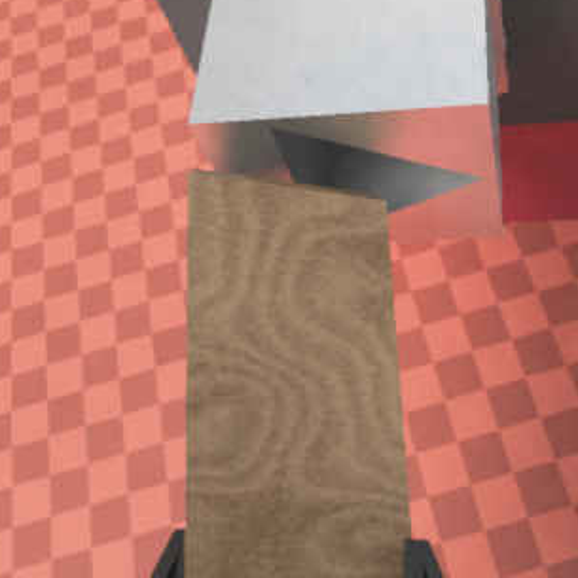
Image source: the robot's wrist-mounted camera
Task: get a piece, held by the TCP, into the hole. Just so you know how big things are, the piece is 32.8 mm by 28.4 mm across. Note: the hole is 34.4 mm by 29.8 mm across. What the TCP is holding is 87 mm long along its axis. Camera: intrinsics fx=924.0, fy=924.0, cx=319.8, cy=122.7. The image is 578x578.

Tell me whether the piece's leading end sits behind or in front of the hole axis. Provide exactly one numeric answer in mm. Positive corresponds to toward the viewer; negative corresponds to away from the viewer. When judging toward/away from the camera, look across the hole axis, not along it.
2.4
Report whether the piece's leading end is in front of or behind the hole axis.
in front
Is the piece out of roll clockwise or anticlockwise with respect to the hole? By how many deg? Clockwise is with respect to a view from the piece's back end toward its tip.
clockwise, 14°
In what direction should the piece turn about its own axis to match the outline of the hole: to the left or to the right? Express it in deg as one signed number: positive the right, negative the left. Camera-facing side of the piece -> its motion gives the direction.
-14
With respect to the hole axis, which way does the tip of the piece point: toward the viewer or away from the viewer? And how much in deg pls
toward, 13°
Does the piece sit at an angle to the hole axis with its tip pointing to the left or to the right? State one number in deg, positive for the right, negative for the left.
-8
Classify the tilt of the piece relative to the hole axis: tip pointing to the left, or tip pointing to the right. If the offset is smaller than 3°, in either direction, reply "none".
left
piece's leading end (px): [261, 197]
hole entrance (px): [357, 185]
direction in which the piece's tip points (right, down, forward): [-0.05, -0.93, 0.37]
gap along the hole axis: 5.3 mm
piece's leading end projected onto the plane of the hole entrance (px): [265, 168]
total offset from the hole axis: 14.8 mm
